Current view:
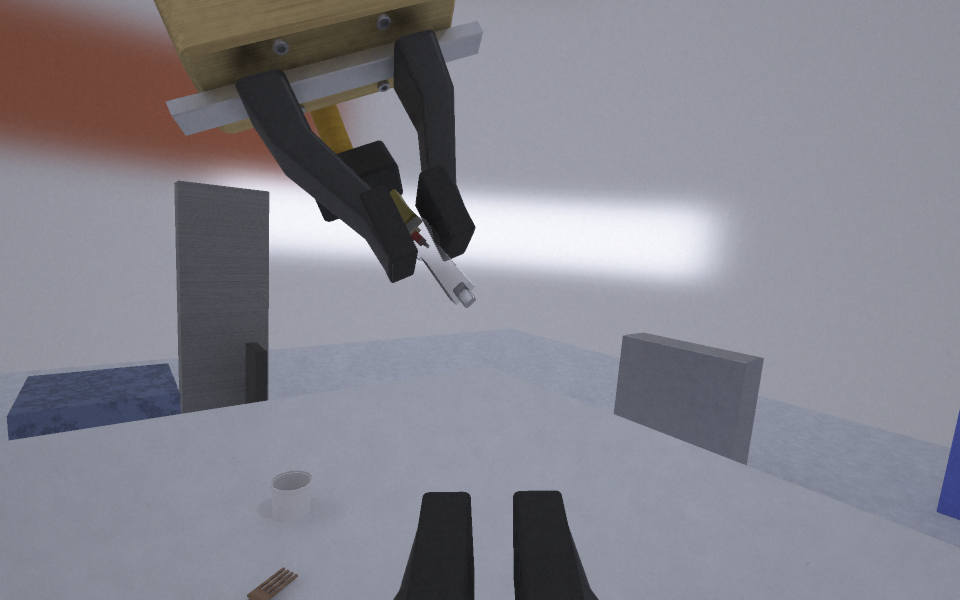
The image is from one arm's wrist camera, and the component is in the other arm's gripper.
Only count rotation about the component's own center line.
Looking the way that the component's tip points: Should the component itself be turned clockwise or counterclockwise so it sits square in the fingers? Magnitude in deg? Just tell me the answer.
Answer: Counterclockwise, 30 degrees

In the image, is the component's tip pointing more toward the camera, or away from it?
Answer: Toward

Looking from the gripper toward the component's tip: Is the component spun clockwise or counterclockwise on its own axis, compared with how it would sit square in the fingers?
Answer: Clockwise

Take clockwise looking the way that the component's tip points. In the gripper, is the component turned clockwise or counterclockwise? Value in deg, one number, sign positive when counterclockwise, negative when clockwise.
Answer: -30

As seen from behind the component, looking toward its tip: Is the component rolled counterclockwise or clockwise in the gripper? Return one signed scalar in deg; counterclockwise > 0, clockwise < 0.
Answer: -30
